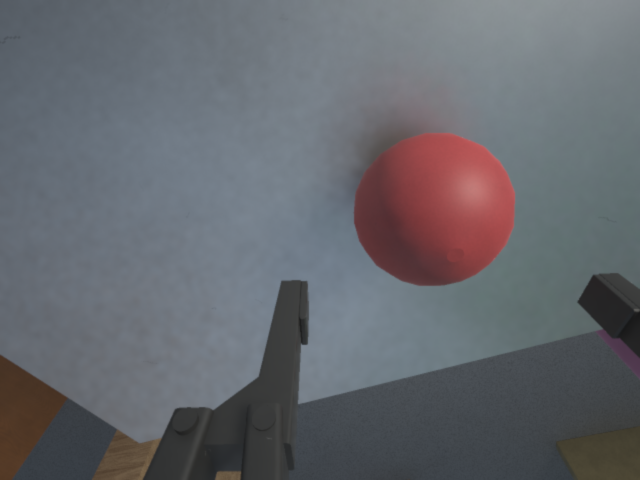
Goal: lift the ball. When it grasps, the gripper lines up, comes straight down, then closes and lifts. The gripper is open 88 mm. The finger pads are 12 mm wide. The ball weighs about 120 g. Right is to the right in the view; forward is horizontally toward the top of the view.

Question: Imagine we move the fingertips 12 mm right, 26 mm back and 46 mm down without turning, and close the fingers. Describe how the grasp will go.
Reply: It slips out of the fingers as they lift.

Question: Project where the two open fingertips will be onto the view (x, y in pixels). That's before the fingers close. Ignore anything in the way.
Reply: [337, 267] and [518, 263]

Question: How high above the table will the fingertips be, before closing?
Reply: 50 mm
